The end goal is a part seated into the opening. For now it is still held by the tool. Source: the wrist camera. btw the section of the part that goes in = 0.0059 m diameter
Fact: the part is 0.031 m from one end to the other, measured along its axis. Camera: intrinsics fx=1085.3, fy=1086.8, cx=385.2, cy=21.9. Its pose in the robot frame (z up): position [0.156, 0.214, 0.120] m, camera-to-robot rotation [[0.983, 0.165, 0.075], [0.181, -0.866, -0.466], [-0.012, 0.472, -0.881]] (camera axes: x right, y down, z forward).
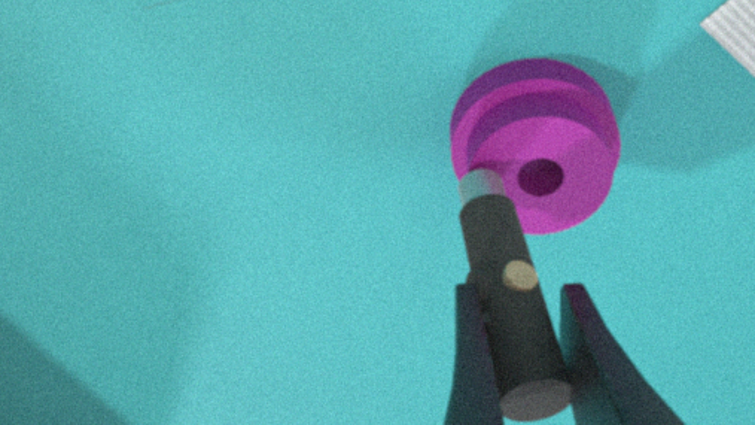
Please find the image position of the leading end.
[479, 183]
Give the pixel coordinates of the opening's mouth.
[540, 177]
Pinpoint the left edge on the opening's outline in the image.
[517, 180]
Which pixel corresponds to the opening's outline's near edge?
[538, 158]
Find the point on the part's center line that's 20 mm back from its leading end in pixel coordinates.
[513, 313]
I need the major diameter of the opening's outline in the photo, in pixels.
47
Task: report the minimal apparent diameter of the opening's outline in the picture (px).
38
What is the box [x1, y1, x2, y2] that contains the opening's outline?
[517, 158, 564, 196]
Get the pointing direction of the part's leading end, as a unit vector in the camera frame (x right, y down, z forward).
[-0.13, -0.65, 0.75]
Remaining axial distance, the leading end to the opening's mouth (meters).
0.0011 m
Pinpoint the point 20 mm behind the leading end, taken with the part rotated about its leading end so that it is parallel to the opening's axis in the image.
[490, 288]
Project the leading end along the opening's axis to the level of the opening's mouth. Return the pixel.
[478, 178]
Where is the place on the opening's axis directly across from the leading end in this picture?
[541, 182]
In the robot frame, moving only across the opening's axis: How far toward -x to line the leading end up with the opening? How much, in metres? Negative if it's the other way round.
-0.0080
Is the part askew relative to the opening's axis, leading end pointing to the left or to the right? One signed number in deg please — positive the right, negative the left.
-6
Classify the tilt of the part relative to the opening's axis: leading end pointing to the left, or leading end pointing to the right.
Left
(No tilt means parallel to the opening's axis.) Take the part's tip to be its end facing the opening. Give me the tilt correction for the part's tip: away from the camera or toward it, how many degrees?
Away from the camera, 14°
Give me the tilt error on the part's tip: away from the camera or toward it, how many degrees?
Toward the camera, 14°
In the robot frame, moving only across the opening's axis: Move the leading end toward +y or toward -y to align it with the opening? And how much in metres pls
0.0017 m +y
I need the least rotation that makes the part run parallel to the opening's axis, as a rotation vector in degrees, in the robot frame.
[-11, -11, 0]
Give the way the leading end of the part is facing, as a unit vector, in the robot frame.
[-0.18, 0.19, -0.97]
